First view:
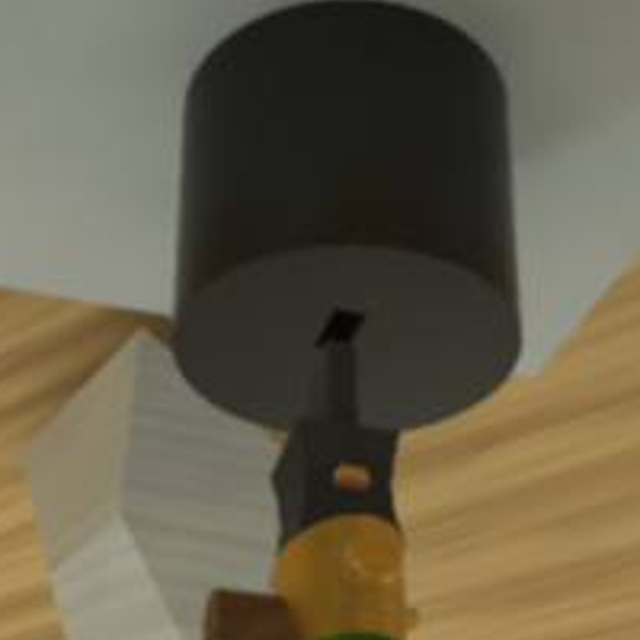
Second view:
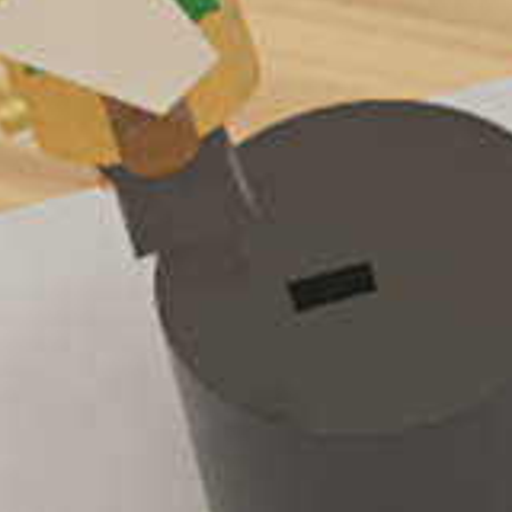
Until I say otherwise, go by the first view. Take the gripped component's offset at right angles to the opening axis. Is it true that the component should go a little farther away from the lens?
Yes

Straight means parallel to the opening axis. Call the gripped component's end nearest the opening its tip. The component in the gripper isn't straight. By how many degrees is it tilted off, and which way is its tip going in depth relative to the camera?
4.6°, tip away from the camera

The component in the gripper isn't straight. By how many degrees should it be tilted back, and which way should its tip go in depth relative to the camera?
4.6°, tip toward the camera

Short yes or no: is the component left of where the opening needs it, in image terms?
Yes

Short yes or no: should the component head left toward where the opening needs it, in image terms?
No

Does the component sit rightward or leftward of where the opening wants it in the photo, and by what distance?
Leftward, 0.9 mm
